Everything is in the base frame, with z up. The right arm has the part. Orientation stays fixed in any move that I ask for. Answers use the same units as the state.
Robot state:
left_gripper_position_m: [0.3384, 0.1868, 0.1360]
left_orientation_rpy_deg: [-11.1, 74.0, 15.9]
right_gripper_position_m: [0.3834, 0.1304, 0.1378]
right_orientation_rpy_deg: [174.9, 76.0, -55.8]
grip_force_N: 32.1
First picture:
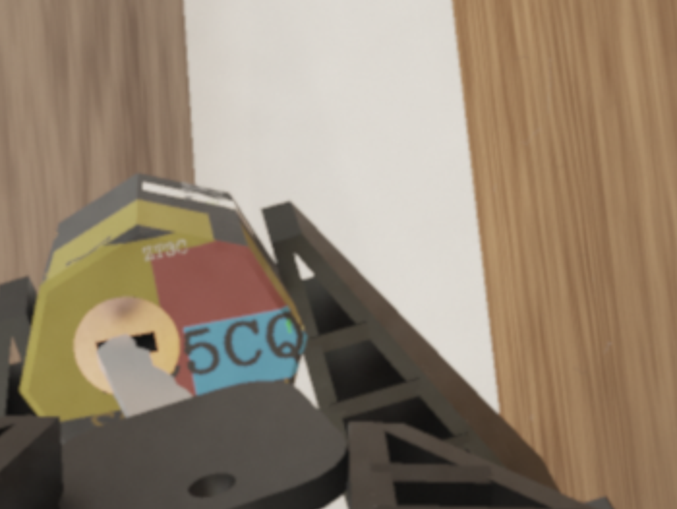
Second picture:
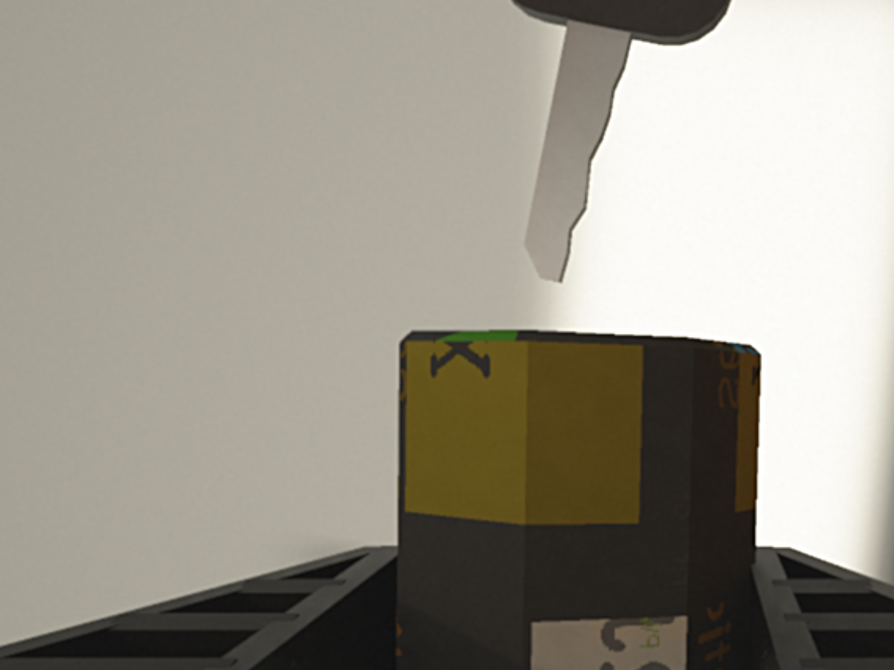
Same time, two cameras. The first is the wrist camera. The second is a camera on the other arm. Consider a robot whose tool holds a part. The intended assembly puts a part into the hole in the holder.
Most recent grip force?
32.1 N
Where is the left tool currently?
[0.3384, 0.1868, 0.1360]
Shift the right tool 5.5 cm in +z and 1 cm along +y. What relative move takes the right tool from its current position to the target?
[0.0000, 0.0100, 0.0550]
